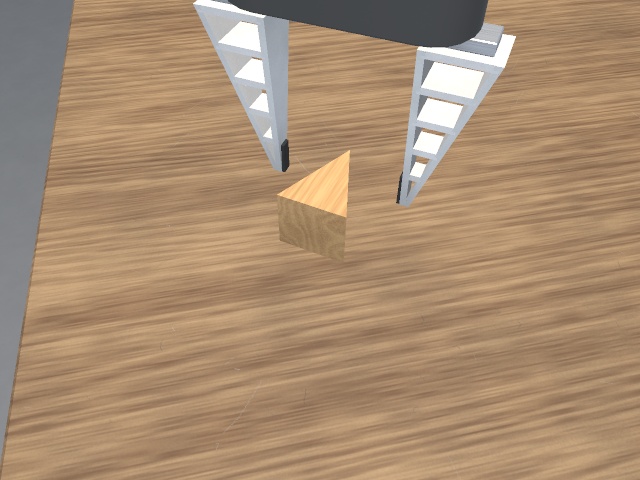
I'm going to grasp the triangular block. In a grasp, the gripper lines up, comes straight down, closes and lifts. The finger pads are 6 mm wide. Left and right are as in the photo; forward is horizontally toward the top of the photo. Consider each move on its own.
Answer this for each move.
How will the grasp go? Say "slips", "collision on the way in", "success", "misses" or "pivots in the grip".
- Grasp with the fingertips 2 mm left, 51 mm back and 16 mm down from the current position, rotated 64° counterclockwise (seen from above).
collision on the way in
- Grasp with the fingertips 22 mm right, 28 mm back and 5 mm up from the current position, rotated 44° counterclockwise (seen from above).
collision on the way in
